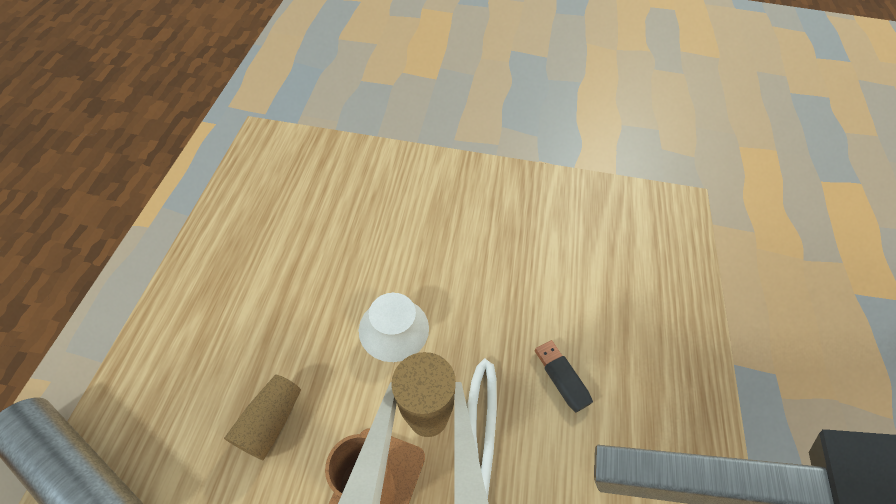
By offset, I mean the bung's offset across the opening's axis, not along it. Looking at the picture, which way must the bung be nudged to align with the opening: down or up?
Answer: Down
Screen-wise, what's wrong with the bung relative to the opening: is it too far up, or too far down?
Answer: It's too far up on the screen.
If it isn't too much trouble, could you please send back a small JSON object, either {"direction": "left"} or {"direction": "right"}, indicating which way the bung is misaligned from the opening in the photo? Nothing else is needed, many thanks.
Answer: {"direction": "right"}
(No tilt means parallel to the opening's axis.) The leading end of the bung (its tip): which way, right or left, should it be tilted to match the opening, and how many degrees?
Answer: Left, 3°
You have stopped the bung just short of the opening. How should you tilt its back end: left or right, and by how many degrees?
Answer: Right, 3°
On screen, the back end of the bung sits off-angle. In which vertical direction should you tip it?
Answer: Down
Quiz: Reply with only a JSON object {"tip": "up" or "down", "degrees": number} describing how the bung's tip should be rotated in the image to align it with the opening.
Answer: {"tip": "up", "degrees": 2}
